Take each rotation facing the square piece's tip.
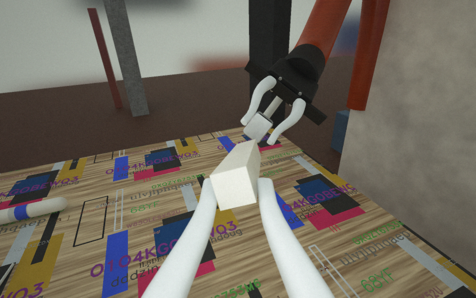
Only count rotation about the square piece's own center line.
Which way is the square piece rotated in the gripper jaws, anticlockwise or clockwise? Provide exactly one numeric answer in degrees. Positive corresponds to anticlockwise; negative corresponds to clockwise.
-16.2
